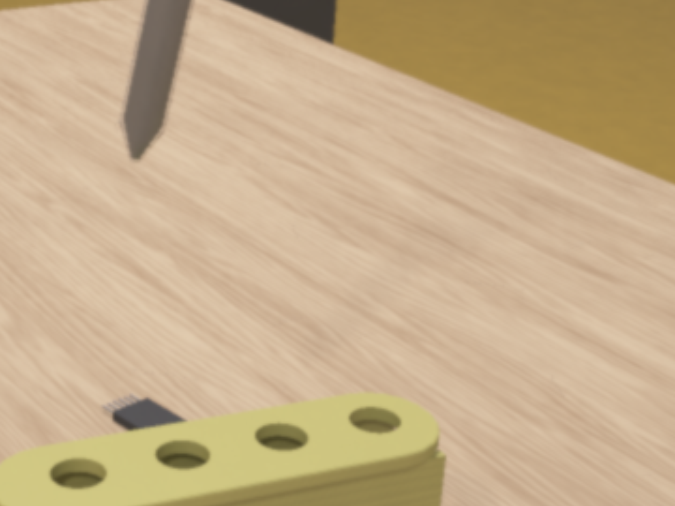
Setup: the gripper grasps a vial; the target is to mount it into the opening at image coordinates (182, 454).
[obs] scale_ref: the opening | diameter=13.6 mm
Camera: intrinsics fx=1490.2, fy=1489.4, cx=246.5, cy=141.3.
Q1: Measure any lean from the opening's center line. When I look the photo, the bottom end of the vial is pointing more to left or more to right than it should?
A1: left
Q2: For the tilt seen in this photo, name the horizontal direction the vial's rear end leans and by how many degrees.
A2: Right, 9°
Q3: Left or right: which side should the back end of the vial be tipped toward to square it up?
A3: Left
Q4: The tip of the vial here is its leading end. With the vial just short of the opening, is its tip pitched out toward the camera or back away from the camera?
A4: Back away from the camera
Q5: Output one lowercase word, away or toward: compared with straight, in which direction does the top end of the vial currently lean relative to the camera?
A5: toward
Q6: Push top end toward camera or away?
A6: away
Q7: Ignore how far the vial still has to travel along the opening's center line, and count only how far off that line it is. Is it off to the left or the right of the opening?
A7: left
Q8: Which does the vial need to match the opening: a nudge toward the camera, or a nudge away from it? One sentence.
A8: It needs a nudge away from the camera.
